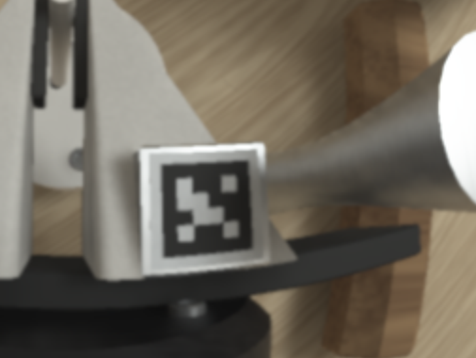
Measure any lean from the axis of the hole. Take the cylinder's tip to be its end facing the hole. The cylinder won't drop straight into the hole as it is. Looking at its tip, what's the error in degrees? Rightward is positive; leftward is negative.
-5.3°

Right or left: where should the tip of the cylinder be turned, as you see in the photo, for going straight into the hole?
right

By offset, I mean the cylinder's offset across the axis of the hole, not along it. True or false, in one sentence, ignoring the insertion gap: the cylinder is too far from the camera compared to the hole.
False, it is not too far from the camera.

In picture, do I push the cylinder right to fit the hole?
No
